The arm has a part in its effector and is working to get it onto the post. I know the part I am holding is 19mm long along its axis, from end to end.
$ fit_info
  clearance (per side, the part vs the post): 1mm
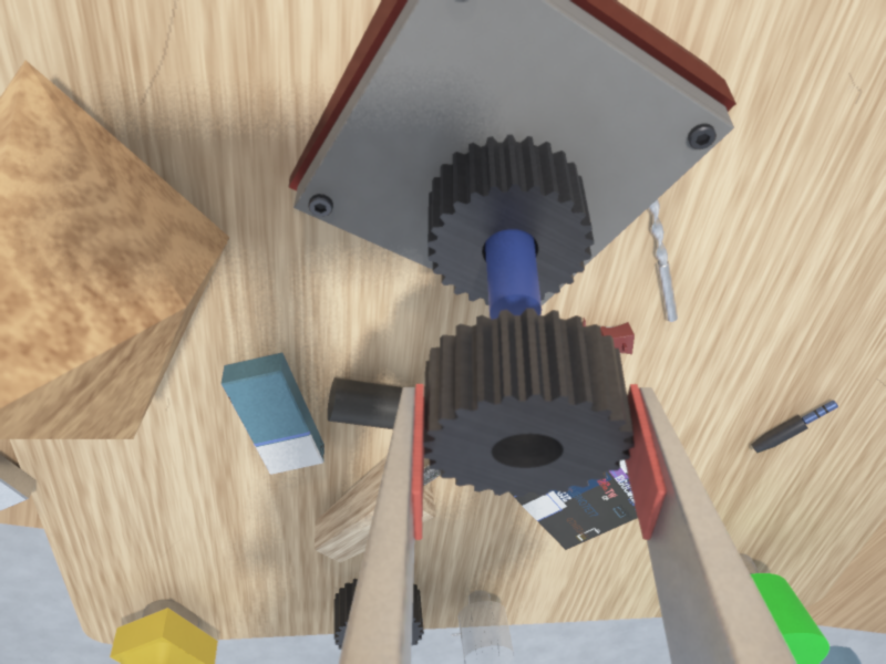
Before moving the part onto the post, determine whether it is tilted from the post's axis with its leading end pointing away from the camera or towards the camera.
towards
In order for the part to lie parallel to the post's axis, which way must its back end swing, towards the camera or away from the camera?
towards
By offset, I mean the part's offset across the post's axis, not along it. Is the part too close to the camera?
Yes.
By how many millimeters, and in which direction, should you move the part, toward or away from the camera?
1.9 mm away from the camera
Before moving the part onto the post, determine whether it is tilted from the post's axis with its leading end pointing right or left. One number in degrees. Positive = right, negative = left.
1.3
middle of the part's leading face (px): (522, 369)
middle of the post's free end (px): (515, 312)
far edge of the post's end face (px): (517, 329)
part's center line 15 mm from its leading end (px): (526, 433)
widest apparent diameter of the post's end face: 53 px
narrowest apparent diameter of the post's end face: 35 px
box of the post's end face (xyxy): [489, 294, 541, 329]
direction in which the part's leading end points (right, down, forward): [0.02, -0.79, 0.61]
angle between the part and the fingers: 10.5°
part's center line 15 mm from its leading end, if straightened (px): (527, 431)
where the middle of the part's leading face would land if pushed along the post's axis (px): (516, 306)
